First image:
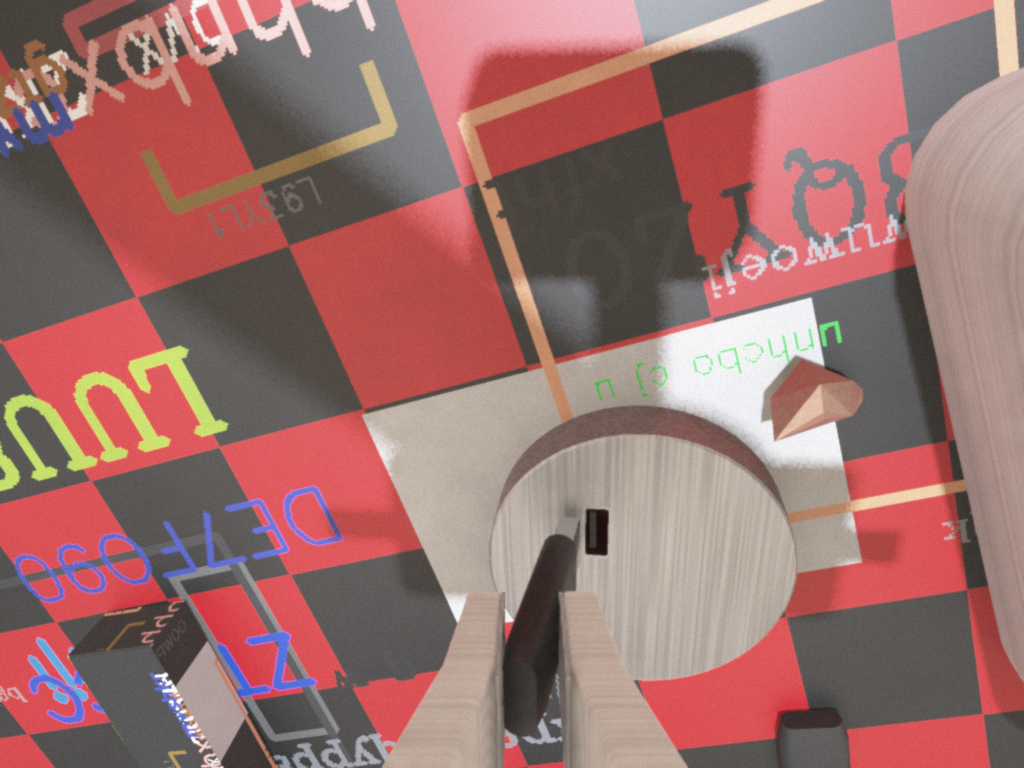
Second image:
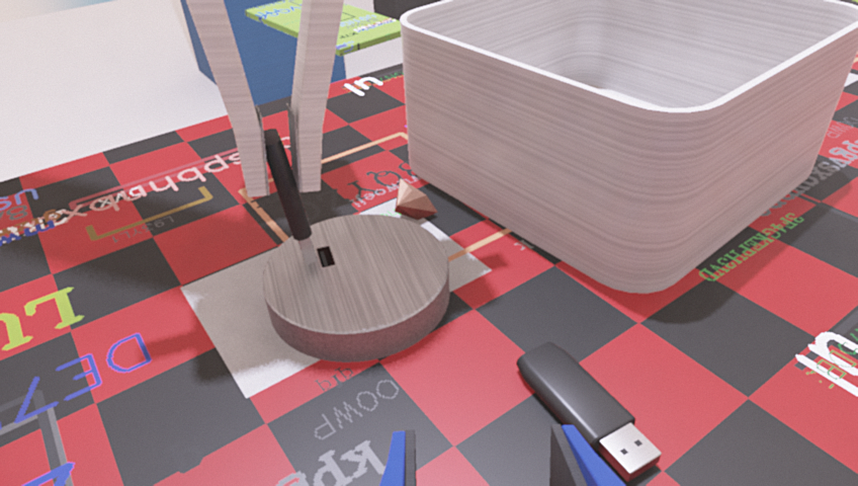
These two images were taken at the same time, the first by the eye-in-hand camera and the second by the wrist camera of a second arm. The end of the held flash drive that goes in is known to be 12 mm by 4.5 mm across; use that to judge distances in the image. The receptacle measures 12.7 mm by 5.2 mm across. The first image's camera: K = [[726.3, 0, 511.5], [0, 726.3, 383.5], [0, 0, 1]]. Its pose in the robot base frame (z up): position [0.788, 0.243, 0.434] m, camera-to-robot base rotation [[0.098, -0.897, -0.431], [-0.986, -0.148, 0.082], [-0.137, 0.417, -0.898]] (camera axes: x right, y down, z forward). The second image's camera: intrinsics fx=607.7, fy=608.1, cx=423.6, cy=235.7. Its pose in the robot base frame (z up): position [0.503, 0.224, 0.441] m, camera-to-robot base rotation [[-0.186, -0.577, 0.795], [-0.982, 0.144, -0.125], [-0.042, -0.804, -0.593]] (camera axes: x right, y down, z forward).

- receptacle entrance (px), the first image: [596, 532]
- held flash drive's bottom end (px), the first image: [569, 540]
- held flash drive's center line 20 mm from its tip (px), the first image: [552, 593]
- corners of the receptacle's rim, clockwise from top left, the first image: [585, 508], [609, 509], [607, 556], [584, 554]
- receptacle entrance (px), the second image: [325, 256]
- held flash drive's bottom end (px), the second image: [309, 255]
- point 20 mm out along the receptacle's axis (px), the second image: [318, 213]
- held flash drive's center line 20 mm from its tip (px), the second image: [294, 210]
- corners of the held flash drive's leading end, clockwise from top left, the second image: [301, 249], [313, 245], [318, 261], [306, 265]
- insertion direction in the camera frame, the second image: [0.04, 0.80, 0.59]
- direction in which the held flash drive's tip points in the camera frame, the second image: [0.17, 0.82, 0.54]
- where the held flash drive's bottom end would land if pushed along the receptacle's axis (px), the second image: [310, 261]
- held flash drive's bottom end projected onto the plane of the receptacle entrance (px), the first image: [570, 533]
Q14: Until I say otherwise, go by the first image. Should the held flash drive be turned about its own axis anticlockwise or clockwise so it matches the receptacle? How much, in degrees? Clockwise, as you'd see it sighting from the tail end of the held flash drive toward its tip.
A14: 0°
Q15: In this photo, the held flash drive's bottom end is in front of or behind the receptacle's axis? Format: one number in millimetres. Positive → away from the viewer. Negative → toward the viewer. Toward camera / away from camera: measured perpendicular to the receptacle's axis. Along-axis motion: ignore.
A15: 0.9
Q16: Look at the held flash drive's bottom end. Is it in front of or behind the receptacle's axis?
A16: behind
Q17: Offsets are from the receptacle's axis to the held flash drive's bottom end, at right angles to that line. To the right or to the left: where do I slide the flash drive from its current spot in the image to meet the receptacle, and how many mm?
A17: To the right, 5.8 mm
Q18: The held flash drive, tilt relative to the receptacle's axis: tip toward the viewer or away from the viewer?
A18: away
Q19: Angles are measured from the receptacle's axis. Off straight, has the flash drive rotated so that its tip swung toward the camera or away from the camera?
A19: Away from the camera
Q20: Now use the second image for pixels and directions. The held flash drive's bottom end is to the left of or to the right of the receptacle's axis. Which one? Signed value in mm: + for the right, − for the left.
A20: -5.8
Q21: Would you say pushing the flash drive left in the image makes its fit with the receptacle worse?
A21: Yes
